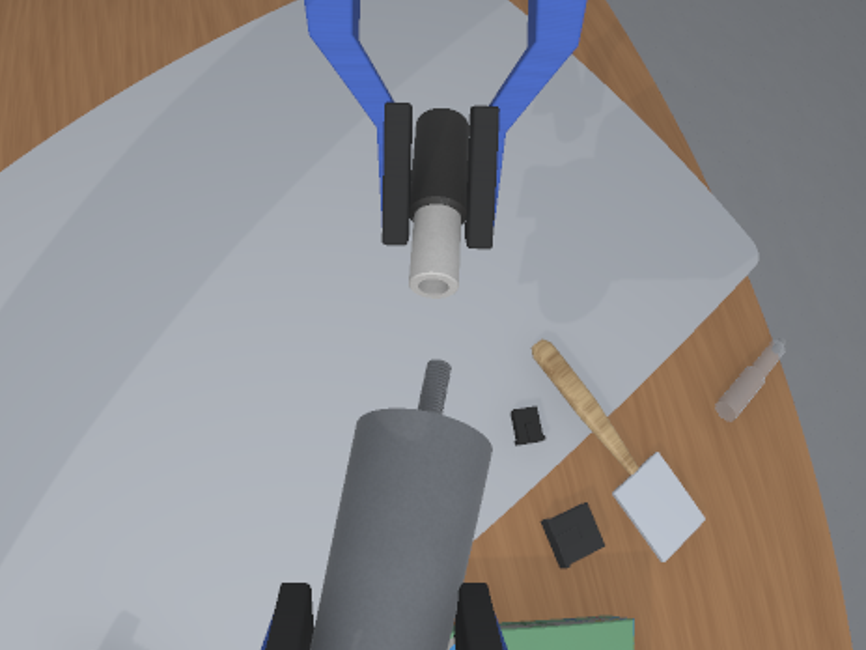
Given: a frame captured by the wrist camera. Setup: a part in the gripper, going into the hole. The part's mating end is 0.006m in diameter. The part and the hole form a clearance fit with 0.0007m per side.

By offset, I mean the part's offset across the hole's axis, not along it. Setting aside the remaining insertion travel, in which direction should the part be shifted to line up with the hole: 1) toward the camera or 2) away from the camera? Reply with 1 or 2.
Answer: 1
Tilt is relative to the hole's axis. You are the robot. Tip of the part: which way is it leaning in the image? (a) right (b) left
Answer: a
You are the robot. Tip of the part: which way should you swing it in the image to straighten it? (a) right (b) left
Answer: b
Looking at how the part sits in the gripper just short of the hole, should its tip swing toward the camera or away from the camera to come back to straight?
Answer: Its tip should swing 6° toward the camera.
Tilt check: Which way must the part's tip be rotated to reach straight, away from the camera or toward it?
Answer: The tip must be rotated 6° toward the camera.
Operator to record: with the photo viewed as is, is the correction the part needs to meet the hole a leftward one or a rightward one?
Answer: Leftward
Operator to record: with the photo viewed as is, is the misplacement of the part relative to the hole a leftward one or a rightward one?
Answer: Rightward
